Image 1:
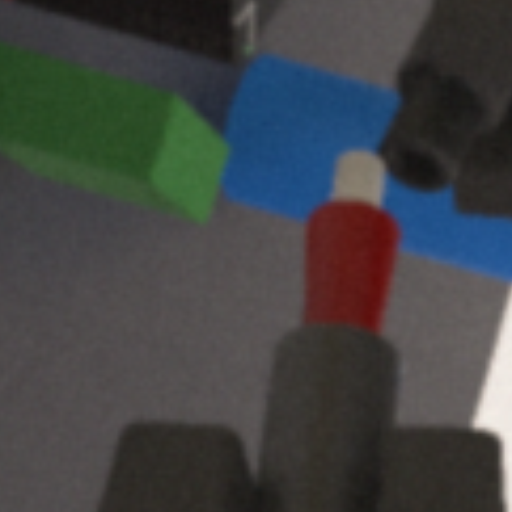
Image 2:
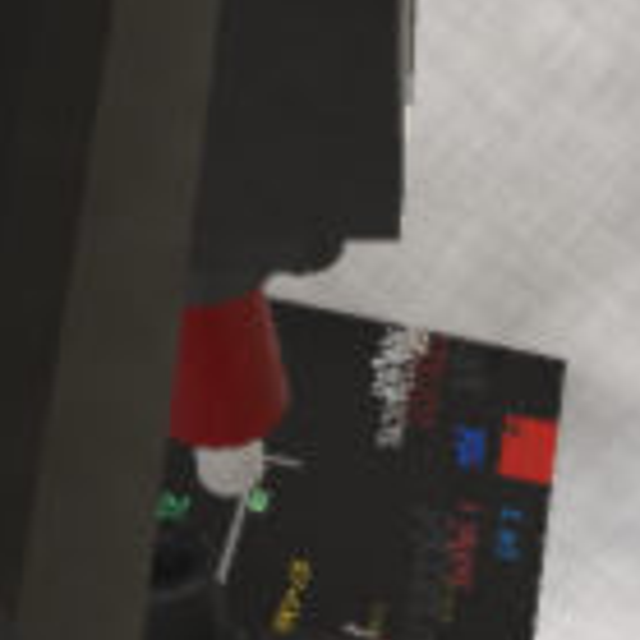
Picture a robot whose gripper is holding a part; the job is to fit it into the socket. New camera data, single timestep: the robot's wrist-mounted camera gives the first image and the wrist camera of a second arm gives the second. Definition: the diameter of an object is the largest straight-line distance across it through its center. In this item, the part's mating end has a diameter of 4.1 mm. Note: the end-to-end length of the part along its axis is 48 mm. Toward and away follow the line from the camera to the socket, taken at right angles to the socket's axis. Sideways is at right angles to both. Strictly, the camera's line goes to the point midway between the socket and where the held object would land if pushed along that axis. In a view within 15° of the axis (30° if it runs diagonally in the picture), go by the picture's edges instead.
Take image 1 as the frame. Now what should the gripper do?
Tilt the part's back end 15° left and 8° away from the camera, pivoting on its tip. Move the part 4.2 mm right and 3.6 mm away from the camera. Then push it straight in.
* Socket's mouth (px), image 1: (414, 167)
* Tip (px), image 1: (360, 166)
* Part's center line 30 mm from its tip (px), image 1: (328, 450)
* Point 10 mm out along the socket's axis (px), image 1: (374, 249)
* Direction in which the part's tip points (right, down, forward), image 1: [0.00, -0.85, 0.53]
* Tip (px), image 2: (231, 470)
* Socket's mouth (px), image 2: (158, 559)
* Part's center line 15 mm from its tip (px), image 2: (208, 311)
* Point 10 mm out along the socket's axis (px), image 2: (138, 432)
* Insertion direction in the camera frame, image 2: [-0.01, 0.72, 0.70]
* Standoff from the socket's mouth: 5.3 mm
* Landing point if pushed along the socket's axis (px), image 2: (239, 534)
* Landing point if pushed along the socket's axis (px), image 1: (382, 123)

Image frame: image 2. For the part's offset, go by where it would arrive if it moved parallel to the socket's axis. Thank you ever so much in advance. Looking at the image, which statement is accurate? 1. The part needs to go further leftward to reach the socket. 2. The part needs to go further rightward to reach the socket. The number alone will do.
1
